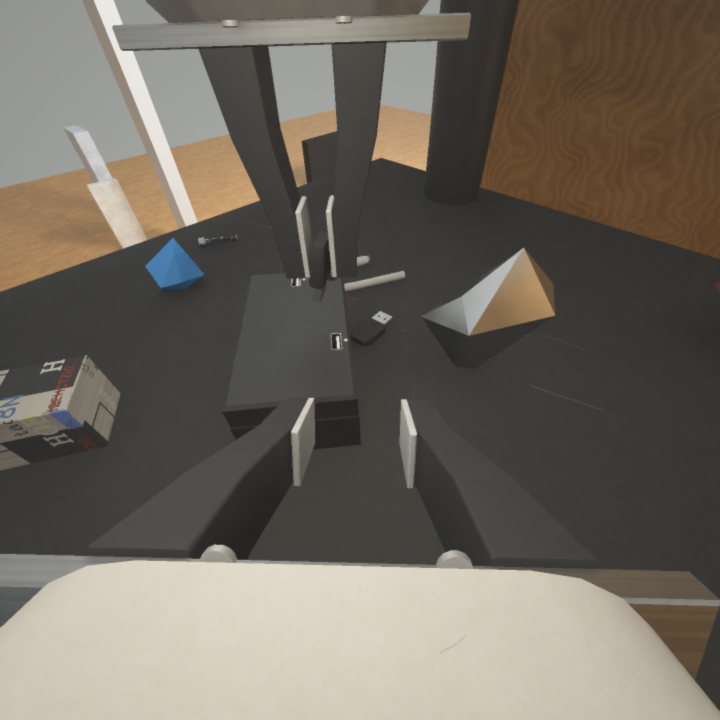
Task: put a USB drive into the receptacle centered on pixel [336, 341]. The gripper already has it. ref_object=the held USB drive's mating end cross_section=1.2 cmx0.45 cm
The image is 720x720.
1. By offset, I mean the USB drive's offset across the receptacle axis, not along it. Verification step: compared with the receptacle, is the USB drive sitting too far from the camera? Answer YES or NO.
YES
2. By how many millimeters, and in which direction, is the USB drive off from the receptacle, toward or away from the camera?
21.7 mm away from the camera
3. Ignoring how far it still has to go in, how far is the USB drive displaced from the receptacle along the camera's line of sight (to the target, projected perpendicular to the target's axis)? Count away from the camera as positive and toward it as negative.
+21.7 mm
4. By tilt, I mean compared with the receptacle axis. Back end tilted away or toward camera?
toward
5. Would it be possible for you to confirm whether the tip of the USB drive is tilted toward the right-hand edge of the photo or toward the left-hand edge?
It is tilted toward the left-hand edge.
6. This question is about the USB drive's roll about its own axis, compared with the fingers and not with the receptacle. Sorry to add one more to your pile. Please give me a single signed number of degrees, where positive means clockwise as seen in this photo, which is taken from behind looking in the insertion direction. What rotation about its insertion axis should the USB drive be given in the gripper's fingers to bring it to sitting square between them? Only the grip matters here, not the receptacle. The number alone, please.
-13.1
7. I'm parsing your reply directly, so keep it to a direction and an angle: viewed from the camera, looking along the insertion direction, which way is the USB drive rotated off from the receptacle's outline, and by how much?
clockwise 18.9°
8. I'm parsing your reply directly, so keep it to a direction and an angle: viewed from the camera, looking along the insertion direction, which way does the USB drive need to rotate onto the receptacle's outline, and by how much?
counterclockwise 18.9°
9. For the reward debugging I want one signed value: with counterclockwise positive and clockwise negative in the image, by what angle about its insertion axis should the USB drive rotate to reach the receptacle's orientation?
18.9°
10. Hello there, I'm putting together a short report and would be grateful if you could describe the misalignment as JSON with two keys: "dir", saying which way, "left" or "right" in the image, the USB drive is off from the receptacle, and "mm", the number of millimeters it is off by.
{"dir": "left", "mm": 5.7}
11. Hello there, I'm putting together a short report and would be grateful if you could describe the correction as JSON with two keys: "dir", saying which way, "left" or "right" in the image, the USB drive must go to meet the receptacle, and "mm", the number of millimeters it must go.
{"dir": "right", "mm": 5.7}
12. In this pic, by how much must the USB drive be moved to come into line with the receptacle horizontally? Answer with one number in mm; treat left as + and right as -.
-5.7 mm
